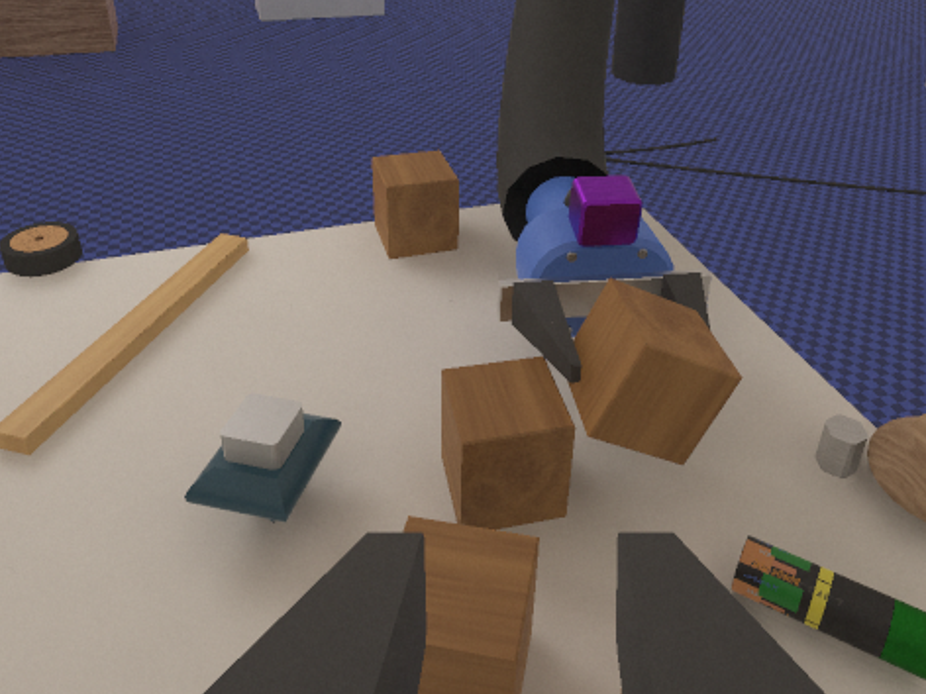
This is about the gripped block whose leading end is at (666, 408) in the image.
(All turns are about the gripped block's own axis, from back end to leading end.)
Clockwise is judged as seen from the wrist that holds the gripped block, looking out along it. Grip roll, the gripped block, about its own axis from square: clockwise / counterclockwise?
counterclockwise
